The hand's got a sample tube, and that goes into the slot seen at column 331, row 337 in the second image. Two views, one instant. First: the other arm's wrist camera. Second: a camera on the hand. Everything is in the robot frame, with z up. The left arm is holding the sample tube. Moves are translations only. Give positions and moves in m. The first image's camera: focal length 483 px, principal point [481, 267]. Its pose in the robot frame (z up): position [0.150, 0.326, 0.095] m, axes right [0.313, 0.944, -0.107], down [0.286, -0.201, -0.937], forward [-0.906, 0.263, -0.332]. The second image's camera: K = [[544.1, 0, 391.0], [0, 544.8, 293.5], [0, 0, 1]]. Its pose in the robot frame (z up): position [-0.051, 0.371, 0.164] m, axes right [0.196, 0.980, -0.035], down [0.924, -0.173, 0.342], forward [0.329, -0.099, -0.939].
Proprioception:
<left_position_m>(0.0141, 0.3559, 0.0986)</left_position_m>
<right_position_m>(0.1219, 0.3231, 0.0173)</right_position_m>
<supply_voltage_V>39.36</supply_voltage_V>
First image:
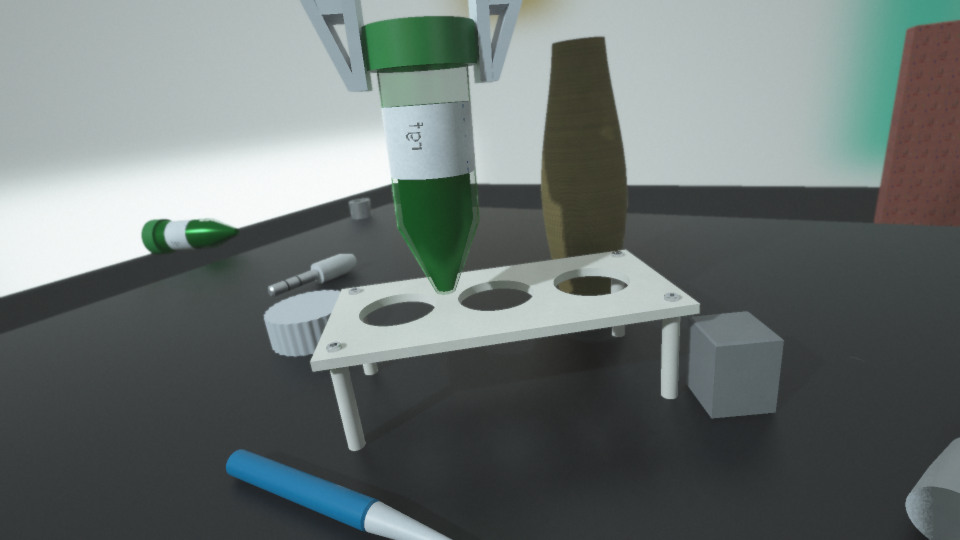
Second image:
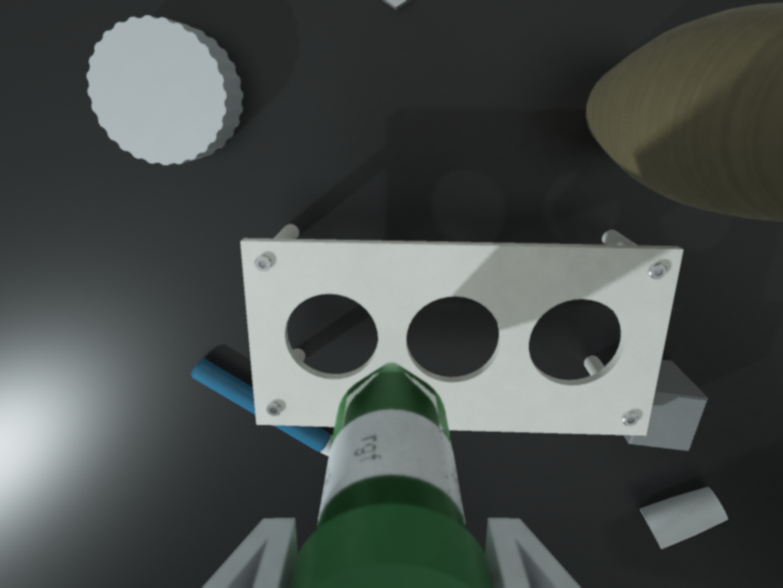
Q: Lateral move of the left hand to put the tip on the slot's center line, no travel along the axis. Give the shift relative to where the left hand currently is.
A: (-0.0096, -0.0145, 0.0000)
